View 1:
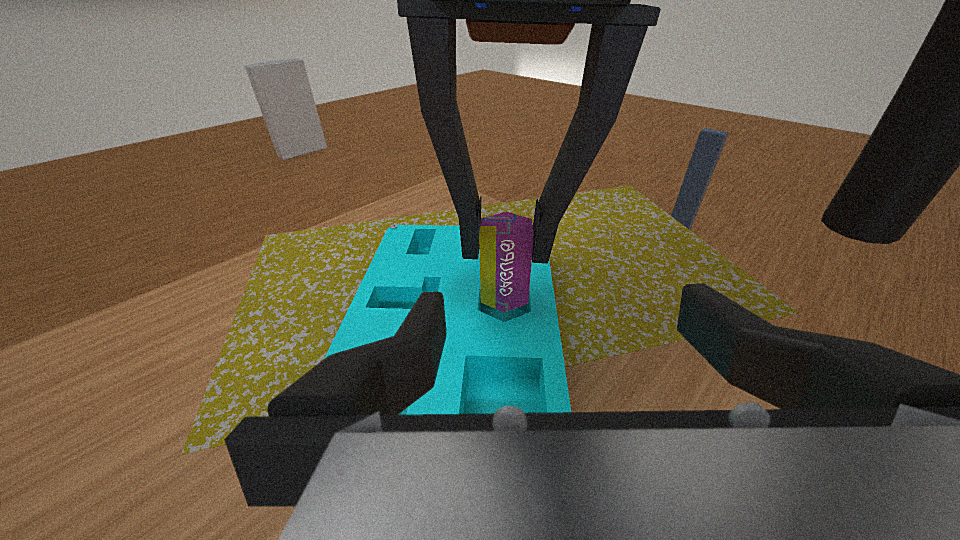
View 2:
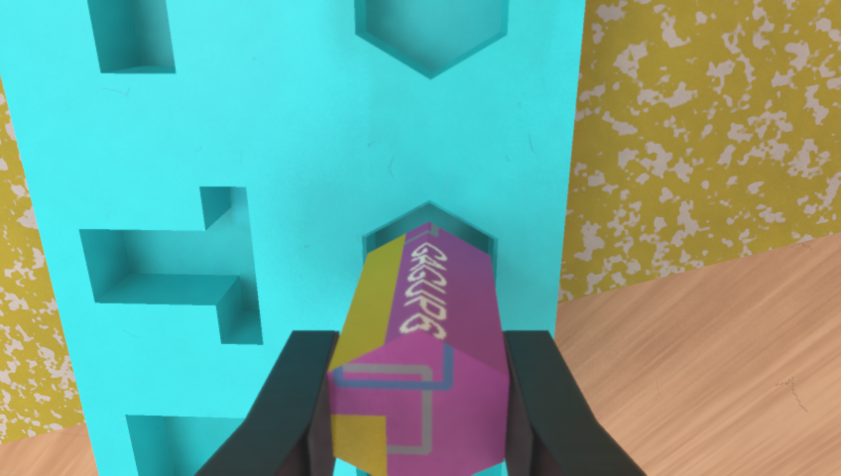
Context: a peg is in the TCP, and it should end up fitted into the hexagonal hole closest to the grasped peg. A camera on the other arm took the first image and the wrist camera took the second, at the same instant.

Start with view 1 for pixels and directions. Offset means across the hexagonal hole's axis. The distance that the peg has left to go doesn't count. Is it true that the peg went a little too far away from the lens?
No
